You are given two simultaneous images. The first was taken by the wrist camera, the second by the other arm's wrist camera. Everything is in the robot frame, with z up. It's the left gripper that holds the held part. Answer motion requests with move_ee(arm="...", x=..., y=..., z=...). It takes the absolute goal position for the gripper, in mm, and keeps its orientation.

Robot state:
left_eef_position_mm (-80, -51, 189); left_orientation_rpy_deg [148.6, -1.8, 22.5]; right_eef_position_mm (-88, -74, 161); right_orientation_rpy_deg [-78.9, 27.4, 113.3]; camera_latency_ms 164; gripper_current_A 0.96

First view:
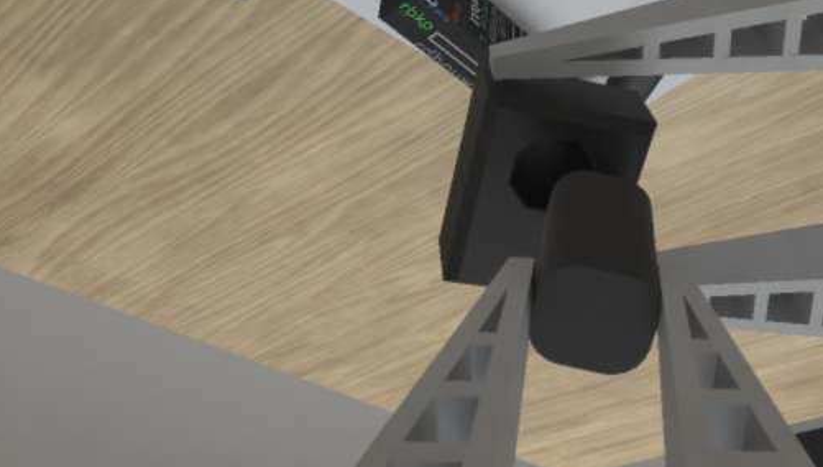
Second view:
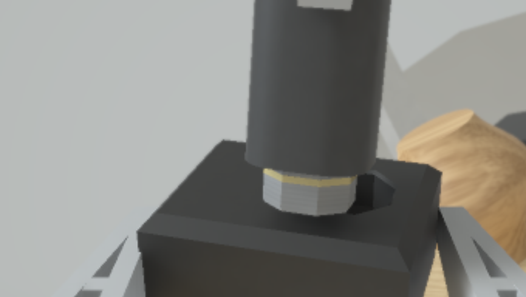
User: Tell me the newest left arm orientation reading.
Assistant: [148.6, -1.8, 22.5]
